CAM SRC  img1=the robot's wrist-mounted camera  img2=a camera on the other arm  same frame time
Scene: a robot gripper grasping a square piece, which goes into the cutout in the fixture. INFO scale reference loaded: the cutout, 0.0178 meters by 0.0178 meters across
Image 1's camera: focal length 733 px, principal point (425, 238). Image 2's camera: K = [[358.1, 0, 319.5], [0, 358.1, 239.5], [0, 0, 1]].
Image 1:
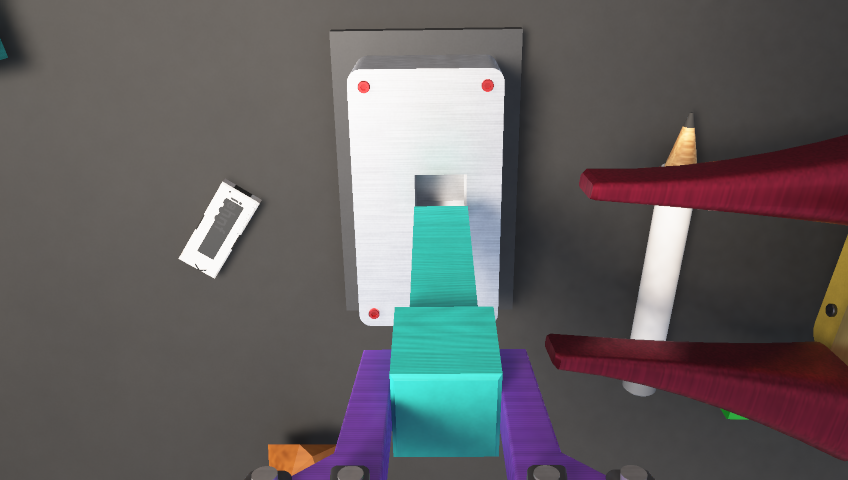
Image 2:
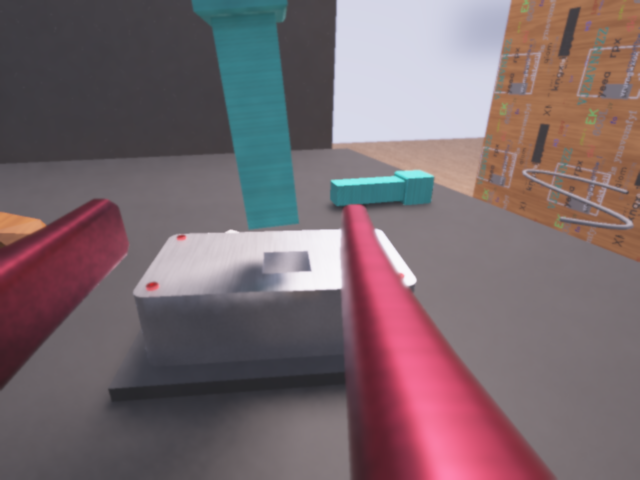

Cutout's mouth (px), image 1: (440, 199)
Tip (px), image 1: (441, 229)
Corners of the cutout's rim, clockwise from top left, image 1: (414, 175), (466, 174), (466, 223), (415, 223)
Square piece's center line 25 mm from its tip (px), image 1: (442, 269)
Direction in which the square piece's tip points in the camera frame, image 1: [0.01, -0.48, 0.88]
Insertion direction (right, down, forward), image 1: [0.01, -0.39, 0.92]
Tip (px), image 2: (274, 218)
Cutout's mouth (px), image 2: (286, 261)
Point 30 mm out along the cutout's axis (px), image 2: (285, 184)
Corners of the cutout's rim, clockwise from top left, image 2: (263, 252), (308, 250), (312, 271), (262, 273)
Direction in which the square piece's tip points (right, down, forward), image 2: [0.08, 0.91, 0.41]
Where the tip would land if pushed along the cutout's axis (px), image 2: (275, 261)
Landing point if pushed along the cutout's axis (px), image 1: (440, 210)

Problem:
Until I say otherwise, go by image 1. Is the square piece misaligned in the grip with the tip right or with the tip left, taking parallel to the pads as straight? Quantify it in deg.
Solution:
0.2° left

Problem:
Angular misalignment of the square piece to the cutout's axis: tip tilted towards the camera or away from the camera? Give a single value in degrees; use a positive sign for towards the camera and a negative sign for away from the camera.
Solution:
5.8

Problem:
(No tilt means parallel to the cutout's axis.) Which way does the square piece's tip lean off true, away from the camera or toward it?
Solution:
Toward

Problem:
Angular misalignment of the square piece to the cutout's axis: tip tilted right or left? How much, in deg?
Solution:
0.0°

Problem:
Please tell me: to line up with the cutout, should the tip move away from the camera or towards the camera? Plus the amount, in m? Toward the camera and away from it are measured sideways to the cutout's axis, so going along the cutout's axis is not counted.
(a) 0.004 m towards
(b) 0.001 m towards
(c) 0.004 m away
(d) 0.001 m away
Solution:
a

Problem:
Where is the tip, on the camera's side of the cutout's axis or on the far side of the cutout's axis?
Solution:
Far side

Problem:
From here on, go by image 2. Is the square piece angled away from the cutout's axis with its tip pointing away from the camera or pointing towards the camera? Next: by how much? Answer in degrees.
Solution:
0.1° away
